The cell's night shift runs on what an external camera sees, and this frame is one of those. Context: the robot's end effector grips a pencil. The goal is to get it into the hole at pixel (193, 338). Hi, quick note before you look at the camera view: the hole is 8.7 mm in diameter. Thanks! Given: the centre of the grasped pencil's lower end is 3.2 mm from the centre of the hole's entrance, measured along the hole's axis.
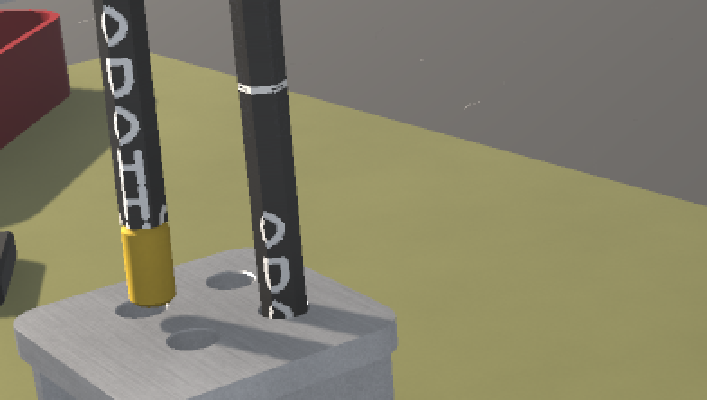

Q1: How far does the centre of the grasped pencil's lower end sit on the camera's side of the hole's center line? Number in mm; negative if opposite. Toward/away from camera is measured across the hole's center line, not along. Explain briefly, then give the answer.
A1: Bottom at [153, 301], hole at [193, 338]
Gap along the axis ≈ 3.2 mm
Pushed straight in, it lands at [155, 317]
Its miss has a component of 25.3 px away from the camera
Scale that way ≈ 2.3 px/mm
Offset = 25.3 / 2.3 = 11.0 mm
Final answer: -11.0
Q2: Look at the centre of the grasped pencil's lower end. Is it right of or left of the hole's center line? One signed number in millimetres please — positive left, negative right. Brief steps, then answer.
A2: Bottom at [153, 301], hole at [193, 338]
Gap along the axis ≈ 3.2 mm
Pushed straight in, it lands at [155, 317]
Its miss has a component of 34.6 px left
Scale that way ≈ 5.93 px/mm
Offset = 34.6 / 5.93 = 5.8 mm
Final answer: +5.8
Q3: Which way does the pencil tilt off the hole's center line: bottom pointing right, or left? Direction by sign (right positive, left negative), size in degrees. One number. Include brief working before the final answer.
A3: Bottom at [153, 301]
30 mm back along its center line: [134, 135]
If it were straight, that would be at [131, 136]
The difference has a component of 2.8 px right
At about 6.15 px/mm, that's 2.8 / 6.15 = 0.5 mm
Its back end leans asin(0.5 / 30) = 1° that way, so its bottom points left
Final answer: -1
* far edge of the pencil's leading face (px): [152, 294]
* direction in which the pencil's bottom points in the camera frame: [0.02, 0.93, 0.38]
